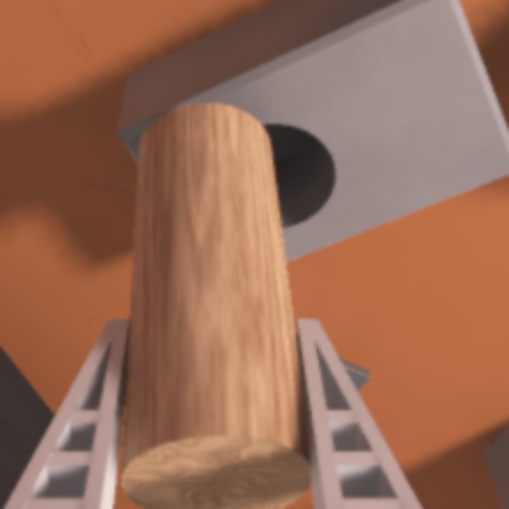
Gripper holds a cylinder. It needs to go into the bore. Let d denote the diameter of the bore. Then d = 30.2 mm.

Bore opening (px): (272, 178)
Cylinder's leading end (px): (205, 153)
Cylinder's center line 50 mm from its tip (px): (212, 345)
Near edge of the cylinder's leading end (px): (200, 103)
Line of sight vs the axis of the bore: 34 degrees
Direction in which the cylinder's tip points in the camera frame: [-0.03, -0.67, 0.74]
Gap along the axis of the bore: 0.51 cm
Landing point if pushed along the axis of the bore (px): (205, 142)
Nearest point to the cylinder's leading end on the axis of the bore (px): (274, 190)
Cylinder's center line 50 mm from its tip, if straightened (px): (202, 306)

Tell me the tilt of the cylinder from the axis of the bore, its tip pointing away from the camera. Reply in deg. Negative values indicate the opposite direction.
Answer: -12

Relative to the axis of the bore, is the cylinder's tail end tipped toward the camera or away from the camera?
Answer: Away

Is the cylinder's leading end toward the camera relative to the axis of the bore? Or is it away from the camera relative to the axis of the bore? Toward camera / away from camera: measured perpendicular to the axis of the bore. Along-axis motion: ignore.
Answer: Toward

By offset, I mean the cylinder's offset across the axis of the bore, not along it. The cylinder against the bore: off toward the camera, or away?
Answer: toward the camera

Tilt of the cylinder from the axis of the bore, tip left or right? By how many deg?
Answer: Left, 1 degree

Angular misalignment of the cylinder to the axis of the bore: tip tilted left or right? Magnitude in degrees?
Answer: Left, 1 degree

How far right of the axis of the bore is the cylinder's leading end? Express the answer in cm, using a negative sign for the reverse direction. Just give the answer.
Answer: -1.54
